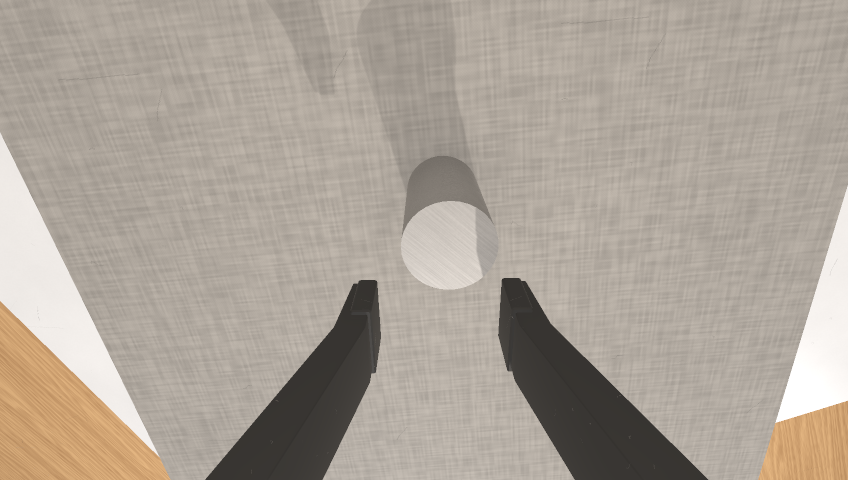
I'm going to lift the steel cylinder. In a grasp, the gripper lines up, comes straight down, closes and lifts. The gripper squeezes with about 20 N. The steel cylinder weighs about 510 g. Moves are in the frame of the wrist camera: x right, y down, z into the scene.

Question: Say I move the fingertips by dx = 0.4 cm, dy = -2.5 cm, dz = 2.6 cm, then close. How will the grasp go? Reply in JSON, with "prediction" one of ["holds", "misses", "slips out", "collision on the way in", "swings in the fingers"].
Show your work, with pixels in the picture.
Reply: Open fingertips: (395, 239) and (498, 237)
Their height above the table: 4.3 cm
Way in: clear.
The fingers overlap it by 2.4 cm from their tips.
Width at the pads: 3.4 cm
Once gripped, the pads press on it head-on.
Weight: about 510 g
Center of mass: (445, 214), 0.8 cm horizontally from the middle of where it's gripped
The pads can hold that.
Answer: {"prediction": "holds"}

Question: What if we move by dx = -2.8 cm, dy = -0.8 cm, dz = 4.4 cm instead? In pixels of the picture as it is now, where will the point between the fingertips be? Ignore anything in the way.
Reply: (374, 277)

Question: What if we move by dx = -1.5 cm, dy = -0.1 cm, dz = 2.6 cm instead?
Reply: (401, 295)

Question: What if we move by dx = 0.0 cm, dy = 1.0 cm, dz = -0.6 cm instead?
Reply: (440, 340)
